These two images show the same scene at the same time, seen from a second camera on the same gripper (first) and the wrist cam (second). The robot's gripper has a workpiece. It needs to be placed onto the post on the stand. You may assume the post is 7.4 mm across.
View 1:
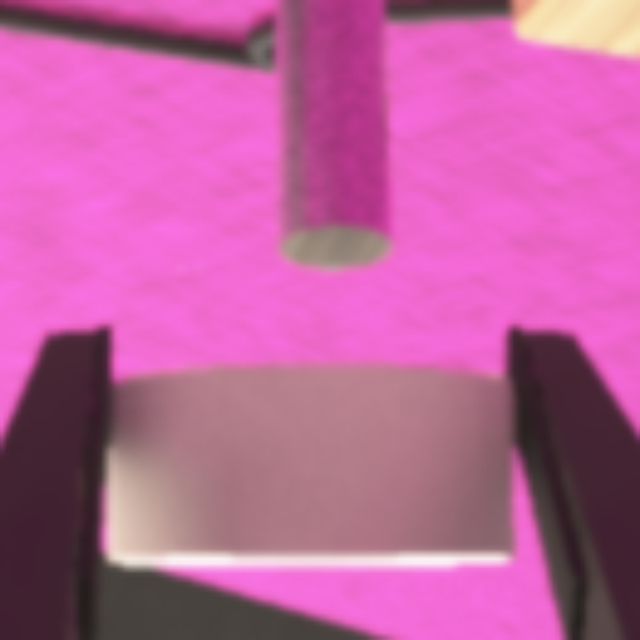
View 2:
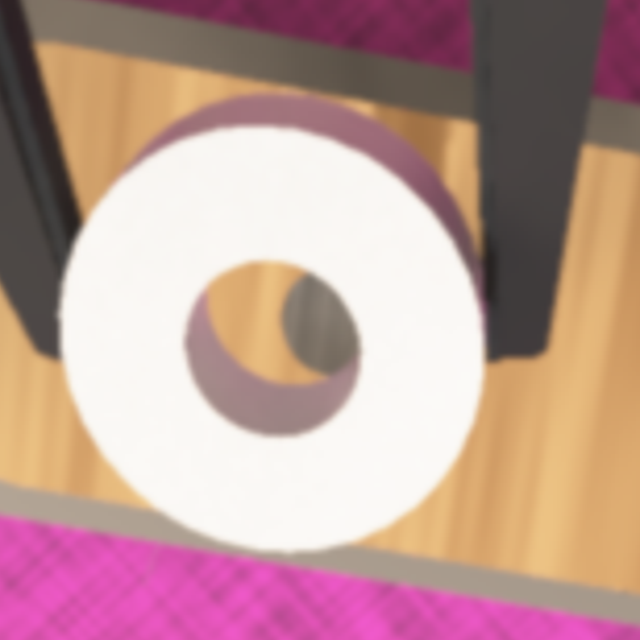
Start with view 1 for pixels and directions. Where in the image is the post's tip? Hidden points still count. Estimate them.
[335, 248]
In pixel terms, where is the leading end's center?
[310, 382]
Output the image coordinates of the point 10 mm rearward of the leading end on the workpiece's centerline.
[311, 540]
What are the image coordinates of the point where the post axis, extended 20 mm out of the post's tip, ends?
[341, 543]
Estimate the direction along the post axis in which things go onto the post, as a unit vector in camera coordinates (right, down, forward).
[0.00, -0.94, 0.35]
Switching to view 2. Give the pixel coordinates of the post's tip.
[333, 322]
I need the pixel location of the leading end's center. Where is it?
[290, 301]
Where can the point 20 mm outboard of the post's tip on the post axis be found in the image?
[303, 329]
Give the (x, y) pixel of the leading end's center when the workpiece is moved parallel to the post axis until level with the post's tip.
[305, 299]
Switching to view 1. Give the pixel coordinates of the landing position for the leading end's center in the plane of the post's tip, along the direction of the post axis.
[307, 239]
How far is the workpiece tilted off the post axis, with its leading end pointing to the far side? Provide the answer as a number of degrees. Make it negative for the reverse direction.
-14
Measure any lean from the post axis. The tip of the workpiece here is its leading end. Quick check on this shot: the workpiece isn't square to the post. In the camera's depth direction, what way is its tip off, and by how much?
Toward the camera, 14°
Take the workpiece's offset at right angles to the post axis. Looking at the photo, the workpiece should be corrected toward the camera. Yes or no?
No
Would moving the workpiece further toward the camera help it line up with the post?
No
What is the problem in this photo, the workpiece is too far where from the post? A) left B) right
A
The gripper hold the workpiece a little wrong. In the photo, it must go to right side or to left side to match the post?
Right side
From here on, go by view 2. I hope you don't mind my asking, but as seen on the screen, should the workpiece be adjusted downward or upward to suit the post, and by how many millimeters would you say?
Downward, 2 mm
